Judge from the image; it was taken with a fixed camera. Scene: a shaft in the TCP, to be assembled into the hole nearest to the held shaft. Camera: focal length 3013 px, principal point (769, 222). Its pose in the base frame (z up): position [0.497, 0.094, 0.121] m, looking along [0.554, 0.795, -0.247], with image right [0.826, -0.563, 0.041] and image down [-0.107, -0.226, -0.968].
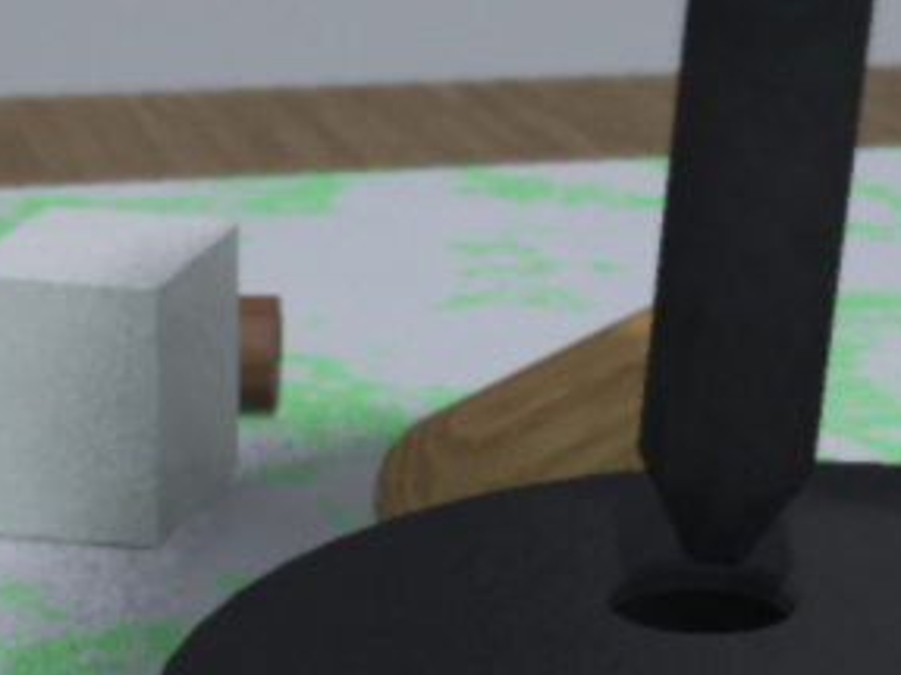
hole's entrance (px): (701, 595)
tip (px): (714, 554)
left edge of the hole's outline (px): (607, 592)
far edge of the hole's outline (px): (702, 562)
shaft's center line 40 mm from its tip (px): (771, 71)
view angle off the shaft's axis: 67.0°
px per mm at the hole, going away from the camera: 4.6
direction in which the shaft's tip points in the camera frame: [-0.11, 0.95, 0.29]
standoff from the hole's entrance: 3.1 mm
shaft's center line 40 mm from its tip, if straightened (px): (733, 64)
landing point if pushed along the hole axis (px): (713, 590)
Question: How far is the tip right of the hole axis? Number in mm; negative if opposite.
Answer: +0.9
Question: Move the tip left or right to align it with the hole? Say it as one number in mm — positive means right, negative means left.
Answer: -0.9
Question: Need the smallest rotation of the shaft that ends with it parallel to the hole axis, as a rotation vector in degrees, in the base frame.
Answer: [-4, -2, 0]
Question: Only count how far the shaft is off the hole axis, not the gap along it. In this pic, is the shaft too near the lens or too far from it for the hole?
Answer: Too far
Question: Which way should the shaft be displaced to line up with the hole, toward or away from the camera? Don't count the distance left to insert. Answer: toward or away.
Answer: toward
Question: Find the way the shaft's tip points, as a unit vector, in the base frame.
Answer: [-0.04, 0.08, -1.00]
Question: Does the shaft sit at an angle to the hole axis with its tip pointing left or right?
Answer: left
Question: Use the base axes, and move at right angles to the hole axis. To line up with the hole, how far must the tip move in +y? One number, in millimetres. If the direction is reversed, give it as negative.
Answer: -0.5
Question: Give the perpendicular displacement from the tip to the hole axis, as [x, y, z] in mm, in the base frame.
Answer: [-1.5, -0.5, 0.0]
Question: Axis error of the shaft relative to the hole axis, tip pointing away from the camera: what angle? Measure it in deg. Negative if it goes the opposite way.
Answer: +2.4
